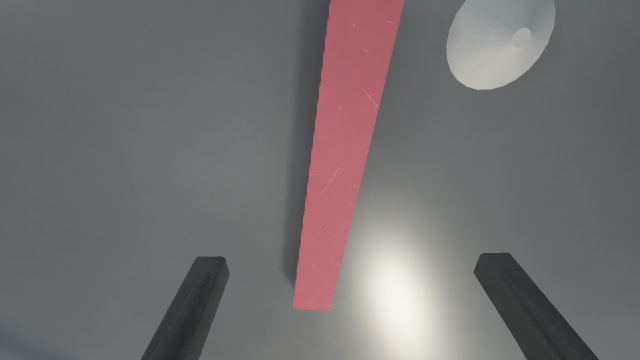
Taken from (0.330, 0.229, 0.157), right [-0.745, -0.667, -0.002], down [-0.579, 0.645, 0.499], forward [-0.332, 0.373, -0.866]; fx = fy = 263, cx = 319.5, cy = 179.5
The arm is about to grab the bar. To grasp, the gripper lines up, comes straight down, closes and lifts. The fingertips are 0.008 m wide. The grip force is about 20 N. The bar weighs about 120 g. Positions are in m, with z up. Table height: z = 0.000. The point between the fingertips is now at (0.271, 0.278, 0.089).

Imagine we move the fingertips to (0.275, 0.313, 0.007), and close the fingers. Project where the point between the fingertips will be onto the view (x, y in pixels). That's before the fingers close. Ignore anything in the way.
(299, 196)

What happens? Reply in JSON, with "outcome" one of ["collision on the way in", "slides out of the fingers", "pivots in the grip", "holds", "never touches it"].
{"outcome": "holds"}

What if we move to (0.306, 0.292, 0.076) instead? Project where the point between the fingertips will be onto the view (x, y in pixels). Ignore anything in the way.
(257, 215)

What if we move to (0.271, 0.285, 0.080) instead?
(336, 258)
